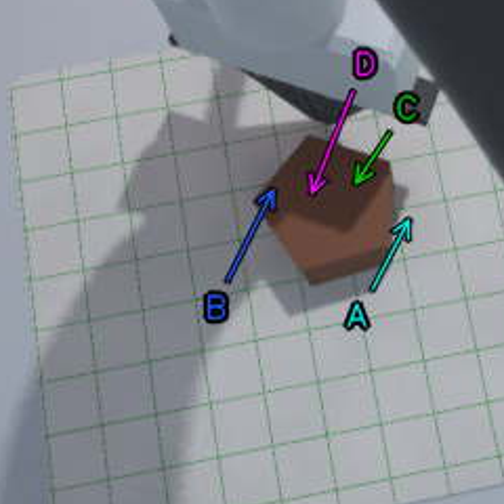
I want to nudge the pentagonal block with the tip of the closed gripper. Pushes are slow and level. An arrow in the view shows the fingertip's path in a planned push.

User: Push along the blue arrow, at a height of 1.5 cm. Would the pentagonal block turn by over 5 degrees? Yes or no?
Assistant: Yes

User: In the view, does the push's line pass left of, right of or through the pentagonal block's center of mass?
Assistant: Left of it

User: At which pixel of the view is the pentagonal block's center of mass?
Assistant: (332, 212)

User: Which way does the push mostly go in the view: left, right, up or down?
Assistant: up
